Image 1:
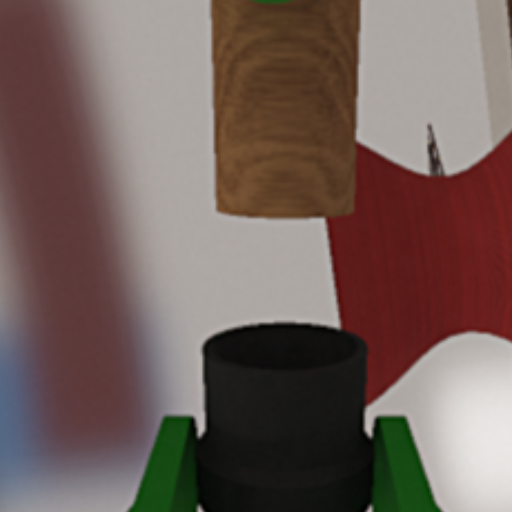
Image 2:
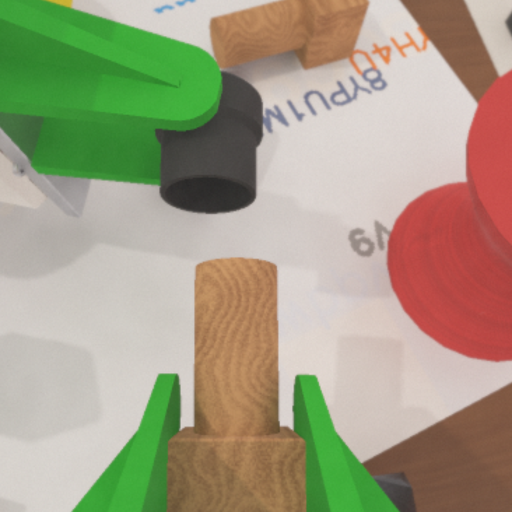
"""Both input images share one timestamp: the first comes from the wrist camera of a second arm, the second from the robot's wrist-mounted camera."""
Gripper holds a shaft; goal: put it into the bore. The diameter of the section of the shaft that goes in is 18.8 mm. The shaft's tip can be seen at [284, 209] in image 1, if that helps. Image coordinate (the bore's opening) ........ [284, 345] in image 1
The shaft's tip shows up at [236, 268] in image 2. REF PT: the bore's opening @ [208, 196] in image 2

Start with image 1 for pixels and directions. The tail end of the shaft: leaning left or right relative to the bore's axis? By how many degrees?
Right, 0.3 degrees
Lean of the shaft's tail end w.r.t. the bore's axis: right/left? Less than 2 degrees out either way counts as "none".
none
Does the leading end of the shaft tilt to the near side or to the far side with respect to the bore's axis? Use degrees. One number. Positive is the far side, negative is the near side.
-0.6
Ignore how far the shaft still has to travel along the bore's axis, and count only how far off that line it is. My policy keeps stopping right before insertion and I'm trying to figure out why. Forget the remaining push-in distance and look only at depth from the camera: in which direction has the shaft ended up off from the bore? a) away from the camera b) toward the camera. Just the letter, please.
a
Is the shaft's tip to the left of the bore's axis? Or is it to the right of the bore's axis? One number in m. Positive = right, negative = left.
0.0000
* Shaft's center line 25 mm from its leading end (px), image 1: [285, 6]
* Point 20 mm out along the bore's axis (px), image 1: [284, 194]
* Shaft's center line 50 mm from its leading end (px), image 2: [236, 496]
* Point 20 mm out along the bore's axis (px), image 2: [207, 280]
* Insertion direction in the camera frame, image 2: [0.01, -0.99, 0.13]
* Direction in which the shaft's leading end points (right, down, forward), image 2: [0.00, -0.99, 0.12]
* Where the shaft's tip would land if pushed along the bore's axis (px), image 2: [236, 196]
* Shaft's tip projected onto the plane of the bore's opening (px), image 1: [284, 330]
